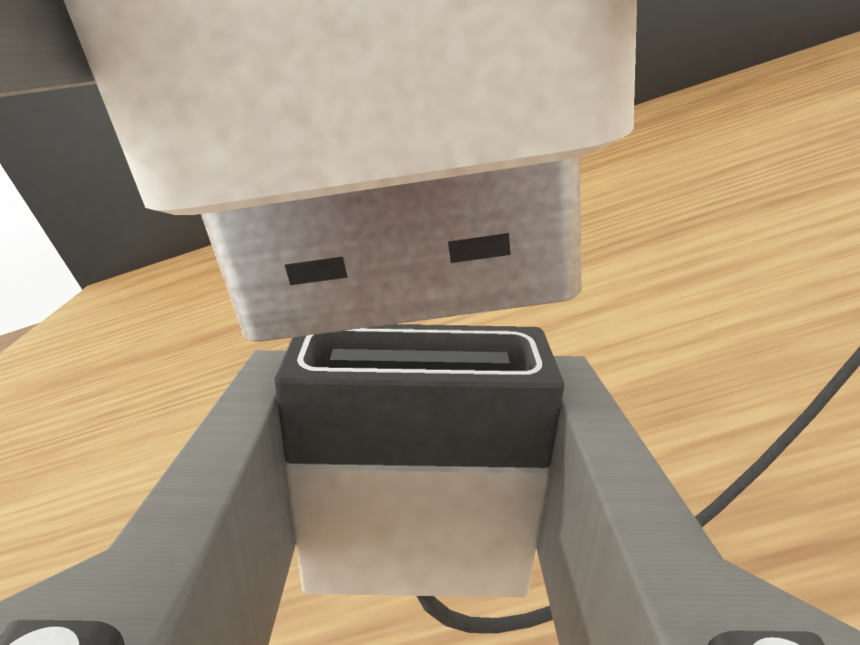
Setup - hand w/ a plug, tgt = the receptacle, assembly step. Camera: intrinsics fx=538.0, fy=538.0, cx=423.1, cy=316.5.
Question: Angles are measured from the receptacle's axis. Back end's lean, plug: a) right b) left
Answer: b

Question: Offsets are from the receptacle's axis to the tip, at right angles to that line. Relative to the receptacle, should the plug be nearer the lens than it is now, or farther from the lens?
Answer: Farther

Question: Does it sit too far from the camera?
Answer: No.

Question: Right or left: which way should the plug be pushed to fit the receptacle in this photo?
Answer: It should be pushed to the right.
